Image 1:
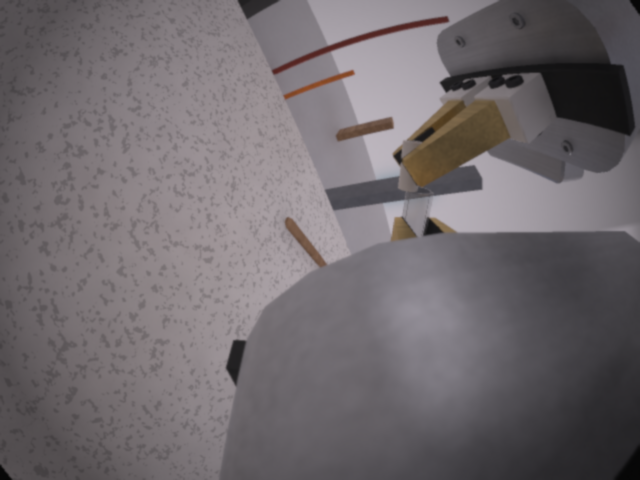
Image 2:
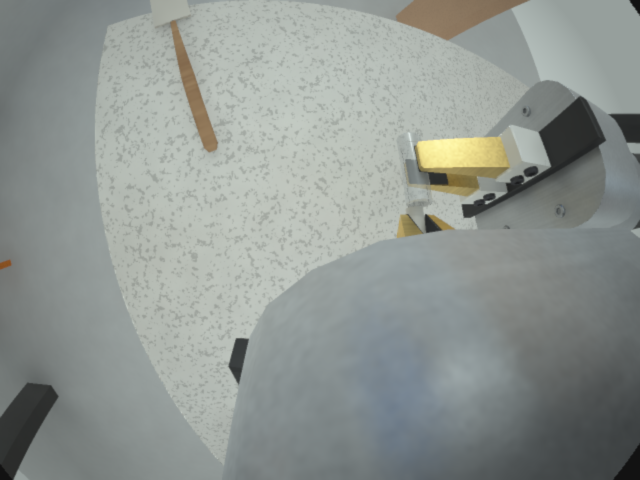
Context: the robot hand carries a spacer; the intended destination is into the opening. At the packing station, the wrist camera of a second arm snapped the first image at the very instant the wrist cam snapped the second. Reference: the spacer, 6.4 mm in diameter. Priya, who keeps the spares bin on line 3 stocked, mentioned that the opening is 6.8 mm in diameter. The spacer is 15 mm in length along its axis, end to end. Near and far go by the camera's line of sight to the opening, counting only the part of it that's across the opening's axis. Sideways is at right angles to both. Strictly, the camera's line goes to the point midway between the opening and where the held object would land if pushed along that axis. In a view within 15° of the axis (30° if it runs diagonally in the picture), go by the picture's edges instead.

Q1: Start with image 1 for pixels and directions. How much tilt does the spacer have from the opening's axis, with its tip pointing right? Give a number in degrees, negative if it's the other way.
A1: 0
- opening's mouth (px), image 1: (420, 190)
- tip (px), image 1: (407, 188)
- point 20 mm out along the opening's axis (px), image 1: (427, 128)
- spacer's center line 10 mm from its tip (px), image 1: (411, 157)
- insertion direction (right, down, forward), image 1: [0.00, 0.89, 0.45]
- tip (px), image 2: (414, 208)
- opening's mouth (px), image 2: (419, 204)
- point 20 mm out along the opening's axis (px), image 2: (425, 265)
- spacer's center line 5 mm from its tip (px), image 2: (415, 222)
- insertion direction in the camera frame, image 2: [-0.01, -0.98, 0.21]
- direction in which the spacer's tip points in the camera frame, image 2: [-0.01, -0.98, 0.21]
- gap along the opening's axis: 0.2 mm
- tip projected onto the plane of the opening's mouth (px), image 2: (414, 208)
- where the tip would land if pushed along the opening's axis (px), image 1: (407, 189)
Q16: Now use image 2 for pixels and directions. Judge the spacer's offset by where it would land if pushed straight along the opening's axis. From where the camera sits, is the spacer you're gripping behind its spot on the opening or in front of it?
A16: Behind
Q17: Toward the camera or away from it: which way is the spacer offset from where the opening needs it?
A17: Away
